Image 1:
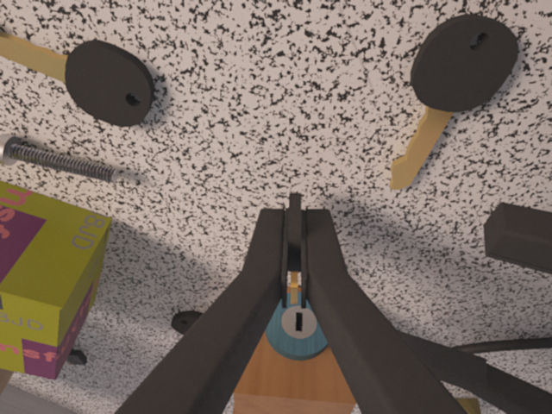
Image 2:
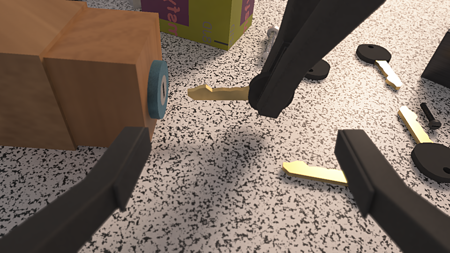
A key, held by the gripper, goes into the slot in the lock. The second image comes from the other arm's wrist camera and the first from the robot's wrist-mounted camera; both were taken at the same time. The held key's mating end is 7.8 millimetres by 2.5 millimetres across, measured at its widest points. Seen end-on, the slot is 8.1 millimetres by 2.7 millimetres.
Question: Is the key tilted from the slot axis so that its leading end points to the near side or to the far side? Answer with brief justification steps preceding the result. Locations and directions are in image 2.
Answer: If it were straight, the key would be seen about 84° from end-on
It's seen about 86° from end-on
Its tail end leans 86 - 84 = 2° to the far side, so its leading end points to the near side
So: near side

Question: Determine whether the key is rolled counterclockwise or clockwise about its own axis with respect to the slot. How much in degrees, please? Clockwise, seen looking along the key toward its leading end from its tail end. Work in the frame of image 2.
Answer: 2° counterclockwise

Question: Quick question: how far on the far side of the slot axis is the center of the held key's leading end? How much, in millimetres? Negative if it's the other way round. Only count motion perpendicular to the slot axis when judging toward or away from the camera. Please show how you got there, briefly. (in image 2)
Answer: Image 2: leading end at [187, 92], slot at [163, 90]
Image 1: leading end at [294, 301], slot at [299, 321]
Let g be the gap along the axis, d the offset away from image 2's camera, and s the offset downward in image 2
s ≈ 0.1 mm
In image 2 it looks 11.1 mm out along the axis: 0.98 g + 0.18 d = 11.1
In image 1 it looks -3.2 mm across the axis (right is positive): -0.87 d + 0.49 s = -3.2
Solving: g = 10.6 mm, d = 3.7 mm
So: 3.7
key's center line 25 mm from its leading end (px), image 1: [294, 261]
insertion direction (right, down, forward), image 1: [-0.05, 0.72, 0.70]
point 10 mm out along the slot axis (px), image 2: [185, 91]
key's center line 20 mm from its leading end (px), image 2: [229, 92]
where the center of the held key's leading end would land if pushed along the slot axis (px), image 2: [165, 90]
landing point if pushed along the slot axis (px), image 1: [291, 315]
